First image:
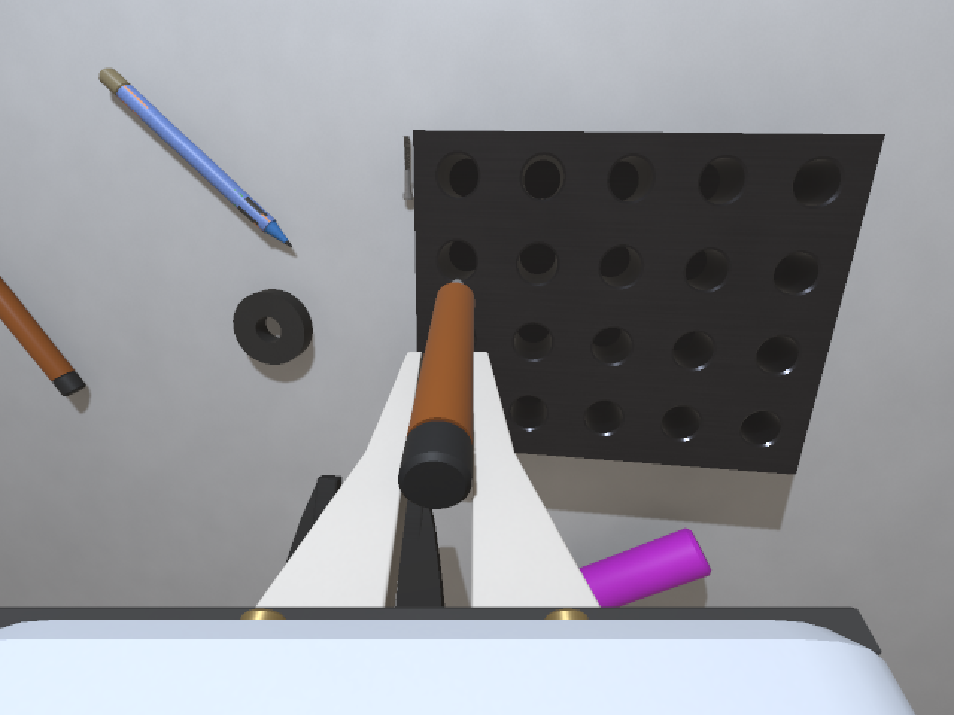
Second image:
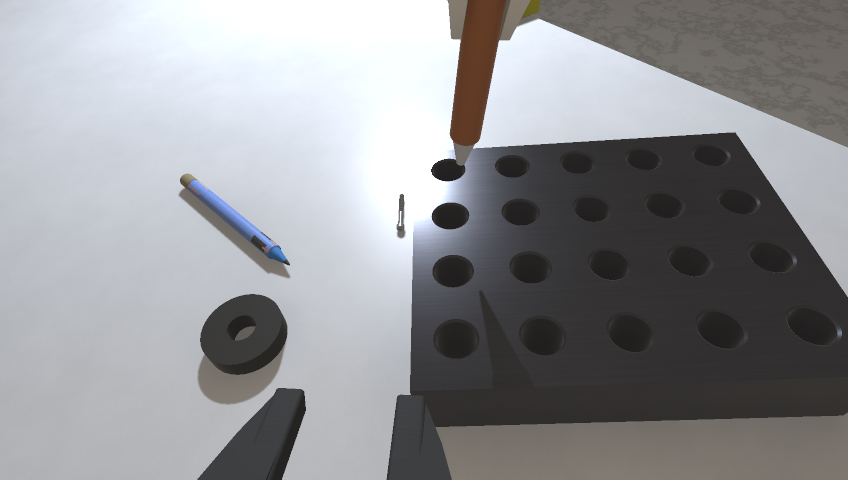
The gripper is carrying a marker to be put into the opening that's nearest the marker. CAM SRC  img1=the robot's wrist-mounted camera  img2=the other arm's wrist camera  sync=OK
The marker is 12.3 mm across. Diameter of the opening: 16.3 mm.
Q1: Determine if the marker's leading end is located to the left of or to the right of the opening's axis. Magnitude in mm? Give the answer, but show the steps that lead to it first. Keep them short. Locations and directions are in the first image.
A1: Leading end at (457, 279), opening at (457, 261)
Gap along the axis ≈ 30.2 mm
Pushed straight in, it lands at (468, 267)
Its miss has a component of 11.7 px to the right
Scale that way ≈ 2.35 px/mm
Offset = 11.7 / 2.35 = 5.0 mm
Final answer: 5.0 mm right

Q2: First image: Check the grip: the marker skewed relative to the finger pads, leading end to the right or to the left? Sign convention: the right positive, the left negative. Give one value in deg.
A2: 0

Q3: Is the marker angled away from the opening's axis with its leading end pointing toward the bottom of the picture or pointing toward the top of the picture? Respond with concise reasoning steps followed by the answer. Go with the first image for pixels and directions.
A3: Leading end at (457, 279)
50 mm back along its center line: (451, 336)
If it were straight, that would be at (428, 309)
The difference has a component of 27.9 px toward the bottom of the picture
At about 3.62 px/mm, that's 27.9 / 3.62 = 7.7 mm
Its tail end leans asin(7.7 / 50) = 9° that way, so its leading end points toward the top of the picture
Final answer: up

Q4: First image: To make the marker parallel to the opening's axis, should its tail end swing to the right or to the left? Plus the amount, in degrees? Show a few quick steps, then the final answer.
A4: Leading end at (457, 279)
50 mm back along its center line: (451, 336)
If it were straight, that would be at (428, 309)
The difference has a component of 21.0 px to the right
At about 3.67 px/mm, that's 21.0 / 3.67 = 5.7 mm
Its tail end leans asin(5.7 / 50) = 7° that way, so its leading end points to the left
Final answer: 7° left

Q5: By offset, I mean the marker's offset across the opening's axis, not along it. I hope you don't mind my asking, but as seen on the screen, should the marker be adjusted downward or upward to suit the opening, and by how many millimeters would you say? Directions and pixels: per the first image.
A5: Upward, 2.6 mm

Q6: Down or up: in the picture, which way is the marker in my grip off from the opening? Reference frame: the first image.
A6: down
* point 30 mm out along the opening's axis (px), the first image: (444, 271)
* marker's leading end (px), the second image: (459, 170)
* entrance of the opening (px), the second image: (450, 215)
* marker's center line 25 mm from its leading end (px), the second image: (465, 129)
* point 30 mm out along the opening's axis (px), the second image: (447, 168)
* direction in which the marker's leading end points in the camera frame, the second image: [-0.04, 0.54, 0.84]
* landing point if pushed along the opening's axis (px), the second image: (461, 218)
